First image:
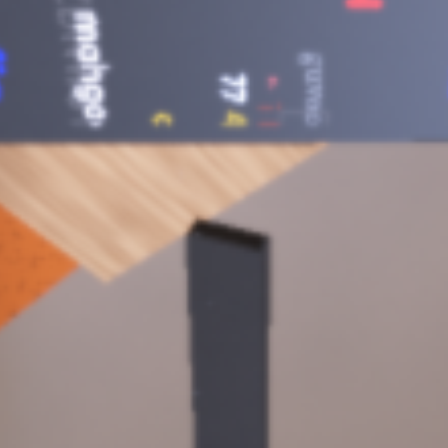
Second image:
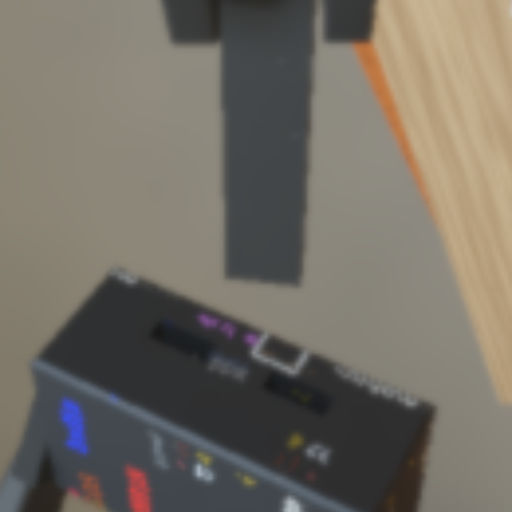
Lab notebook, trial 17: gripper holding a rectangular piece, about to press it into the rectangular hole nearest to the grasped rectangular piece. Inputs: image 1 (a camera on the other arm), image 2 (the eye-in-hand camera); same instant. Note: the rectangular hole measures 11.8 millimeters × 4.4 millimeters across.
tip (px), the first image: (227, 232)
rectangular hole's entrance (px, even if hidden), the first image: (172, 75)
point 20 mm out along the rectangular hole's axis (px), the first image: (179, 198)
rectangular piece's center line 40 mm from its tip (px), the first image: (231, 428)
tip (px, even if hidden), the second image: (264, 274)
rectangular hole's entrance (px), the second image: (298, 392)
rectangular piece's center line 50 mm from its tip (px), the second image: (268, 7)
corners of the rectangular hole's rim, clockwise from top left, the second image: (273, 369), (336, 396), (324, 416), (261, 387)
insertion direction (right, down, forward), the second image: [-0.02, 0.72, 0.69]
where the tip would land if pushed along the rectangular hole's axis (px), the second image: (264, 377)
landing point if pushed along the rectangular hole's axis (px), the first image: (222, 76)

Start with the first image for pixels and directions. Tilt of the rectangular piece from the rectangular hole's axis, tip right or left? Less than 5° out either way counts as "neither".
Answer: neither

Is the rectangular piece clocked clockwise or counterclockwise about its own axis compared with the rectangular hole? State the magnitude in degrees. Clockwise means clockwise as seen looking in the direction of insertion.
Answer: counterclockwise, 21°

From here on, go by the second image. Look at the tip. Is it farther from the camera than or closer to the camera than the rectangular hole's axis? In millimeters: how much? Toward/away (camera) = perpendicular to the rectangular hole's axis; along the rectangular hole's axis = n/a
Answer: farther, 2.9 mm

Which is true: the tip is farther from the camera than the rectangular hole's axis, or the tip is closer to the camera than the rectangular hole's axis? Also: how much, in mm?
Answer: farther, 2.9 mm
